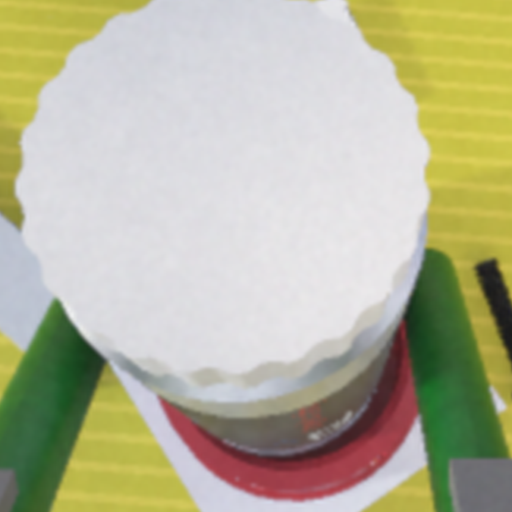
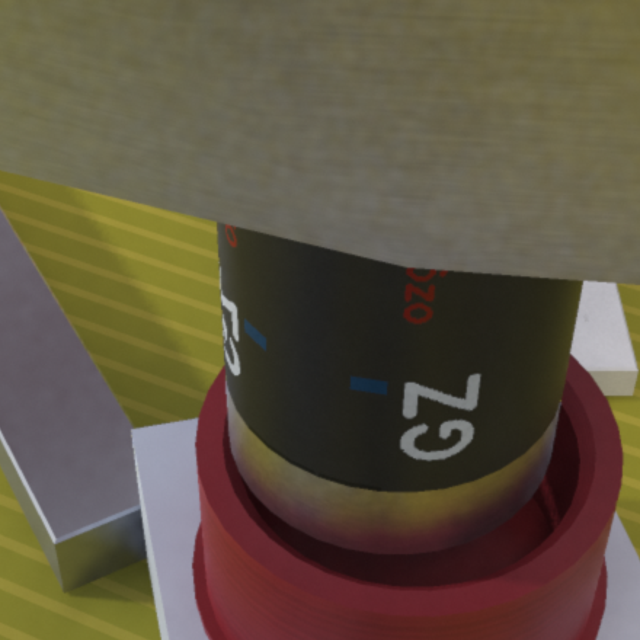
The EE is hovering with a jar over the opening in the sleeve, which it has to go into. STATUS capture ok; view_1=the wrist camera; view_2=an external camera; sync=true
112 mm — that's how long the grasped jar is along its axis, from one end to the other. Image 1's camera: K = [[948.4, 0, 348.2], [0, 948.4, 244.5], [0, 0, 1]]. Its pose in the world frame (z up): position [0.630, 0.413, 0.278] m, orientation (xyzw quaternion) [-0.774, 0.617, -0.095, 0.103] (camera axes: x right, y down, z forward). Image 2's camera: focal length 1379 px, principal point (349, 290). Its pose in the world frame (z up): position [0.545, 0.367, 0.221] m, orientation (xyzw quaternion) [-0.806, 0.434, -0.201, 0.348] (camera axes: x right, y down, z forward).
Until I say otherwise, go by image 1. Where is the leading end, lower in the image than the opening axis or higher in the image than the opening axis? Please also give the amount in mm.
Lower, 0.4 mm

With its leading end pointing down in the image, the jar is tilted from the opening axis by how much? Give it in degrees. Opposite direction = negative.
0
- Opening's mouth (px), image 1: (290, 345)
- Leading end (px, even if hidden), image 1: (277, 347)
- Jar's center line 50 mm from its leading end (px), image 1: (262, 296)
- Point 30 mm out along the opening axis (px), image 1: (284, 317)
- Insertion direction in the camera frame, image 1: [-0.02, 0.28, 0.96]
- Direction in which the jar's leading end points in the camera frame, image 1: [-0.02, 0.28, 0.96]
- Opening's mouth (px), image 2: (409, 435)
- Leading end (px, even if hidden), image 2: (390, 431)
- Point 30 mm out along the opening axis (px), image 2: (420, 283)
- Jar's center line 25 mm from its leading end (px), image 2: (397, 307)
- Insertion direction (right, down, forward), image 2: [-0.02, 0.74, 0.68]
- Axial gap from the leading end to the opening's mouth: 0.1 mm
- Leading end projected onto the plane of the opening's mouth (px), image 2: (390, 432)
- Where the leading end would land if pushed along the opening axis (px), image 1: (277, 347)

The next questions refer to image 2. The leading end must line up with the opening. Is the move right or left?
Right

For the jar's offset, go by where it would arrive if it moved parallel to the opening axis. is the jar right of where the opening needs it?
no
